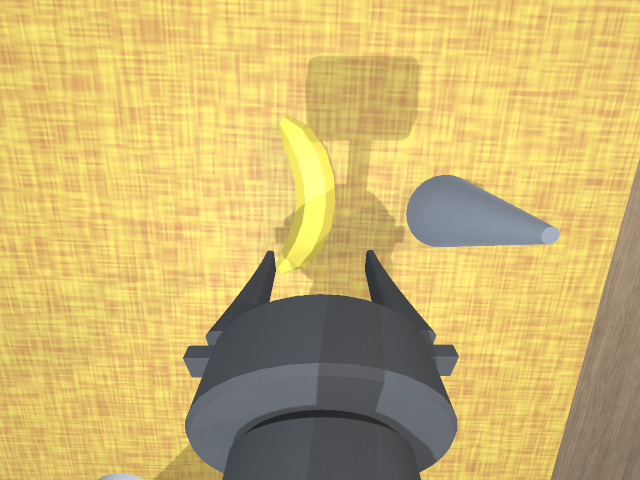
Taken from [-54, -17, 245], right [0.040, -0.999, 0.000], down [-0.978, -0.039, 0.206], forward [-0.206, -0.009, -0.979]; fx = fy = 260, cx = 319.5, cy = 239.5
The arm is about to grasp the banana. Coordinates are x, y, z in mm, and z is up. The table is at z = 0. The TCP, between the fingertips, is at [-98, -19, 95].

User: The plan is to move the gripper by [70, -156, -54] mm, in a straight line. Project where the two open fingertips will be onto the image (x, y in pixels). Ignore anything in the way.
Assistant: [495, 158] and [567, 157]

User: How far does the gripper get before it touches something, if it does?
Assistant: About 78 mm
